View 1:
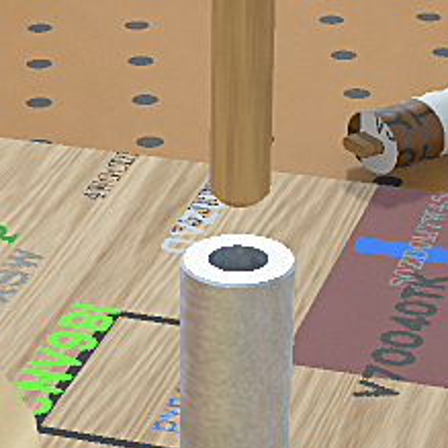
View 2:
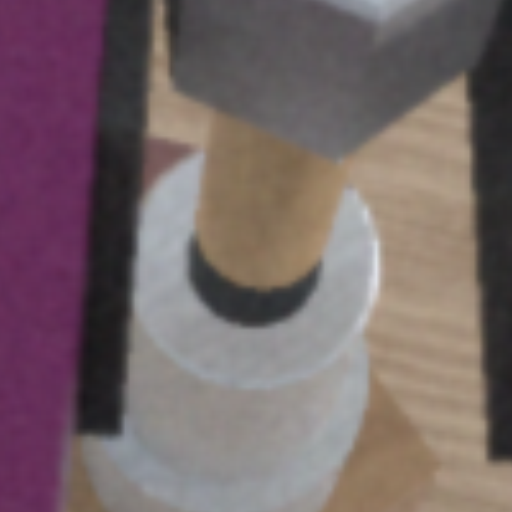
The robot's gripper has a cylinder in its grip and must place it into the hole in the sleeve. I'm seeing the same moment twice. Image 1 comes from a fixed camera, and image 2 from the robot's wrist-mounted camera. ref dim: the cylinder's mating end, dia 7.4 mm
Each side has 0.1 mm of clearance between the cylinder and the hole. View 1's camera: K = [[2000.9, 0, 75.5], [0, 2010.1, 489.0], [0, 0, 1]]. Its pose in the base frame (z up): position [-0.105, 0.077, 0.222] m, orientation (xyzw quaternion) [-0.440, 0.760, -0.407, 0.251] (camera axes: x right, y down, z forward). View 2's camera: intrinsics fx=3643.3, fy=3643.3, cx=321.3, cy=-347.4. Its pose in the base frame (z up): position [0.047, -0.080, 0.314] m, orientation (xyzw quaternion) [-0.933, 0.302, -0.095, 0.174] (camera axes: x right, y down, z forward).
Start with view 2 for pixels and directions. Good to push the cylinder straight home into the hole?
Yes. It's lined up and straight, so slide it straight in.
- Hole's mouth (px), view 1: (238, 258)
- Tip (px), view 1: (239, 198)
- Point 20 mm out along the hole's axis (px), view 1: (241, 107)
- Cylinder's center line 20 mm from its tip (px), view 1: (242, 41)
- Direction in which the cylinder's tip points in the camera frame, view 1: [0.03, 0.84, 0.54]
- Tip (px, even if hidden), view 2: (261, 226)
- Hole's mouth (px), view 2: (253, 260)
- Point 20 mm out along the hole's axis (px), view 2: (274, 171)
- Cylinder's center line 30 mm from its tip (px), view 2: (297, 72)
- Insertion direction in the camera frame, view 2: [-0.07, 0.38, 0.92]
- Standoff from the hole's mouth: 8.1 mm
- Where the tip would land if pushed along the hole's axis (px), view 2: (253, 260)
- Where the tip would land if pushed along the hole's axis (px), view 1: (238, 258)
